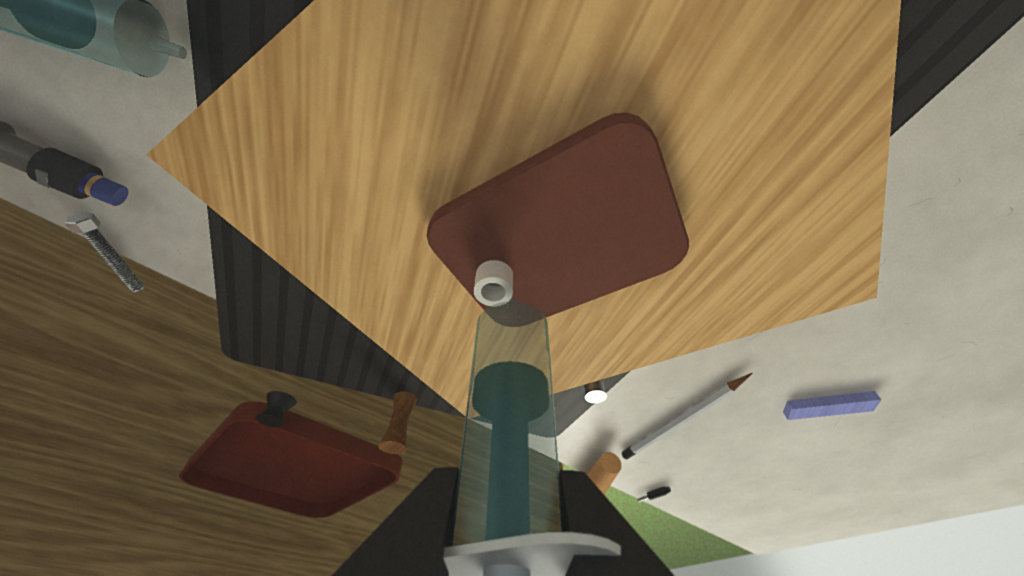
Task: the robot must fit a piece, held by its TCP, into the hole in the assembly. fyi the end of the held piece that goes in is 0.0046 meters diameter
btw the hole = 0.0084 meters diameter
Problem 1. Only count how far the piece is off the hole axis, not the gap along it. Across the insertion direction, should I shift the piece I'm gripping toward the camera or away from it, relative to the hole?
I should shift it toward the camera.
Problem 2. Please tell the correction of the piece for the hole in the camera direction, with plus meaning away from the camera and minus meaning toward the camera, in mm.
-2.9 mm
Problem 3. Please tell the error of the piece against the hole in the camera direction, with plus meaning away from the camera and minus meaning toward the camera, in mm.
+2.9 mm
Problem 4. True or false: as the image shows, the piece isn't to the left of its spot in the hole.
True
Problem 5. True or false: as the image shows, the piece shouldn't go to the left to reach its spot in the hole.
False
